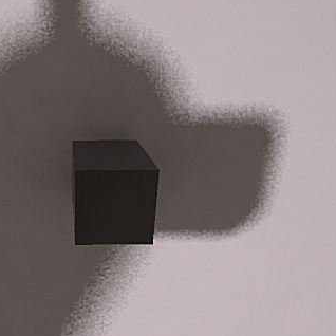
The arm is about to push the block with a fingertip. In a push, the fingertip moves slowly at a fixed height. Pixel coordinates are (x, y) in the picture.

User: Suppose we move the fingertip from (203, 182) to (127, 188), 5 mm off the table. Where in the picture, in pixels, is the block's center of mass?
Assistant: (108, 187)

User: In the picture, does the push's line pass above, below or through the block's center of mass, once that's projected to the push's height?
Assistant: Below it

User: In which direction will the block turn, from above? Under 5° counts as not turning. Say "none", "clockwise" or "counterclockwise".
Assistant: clockwise
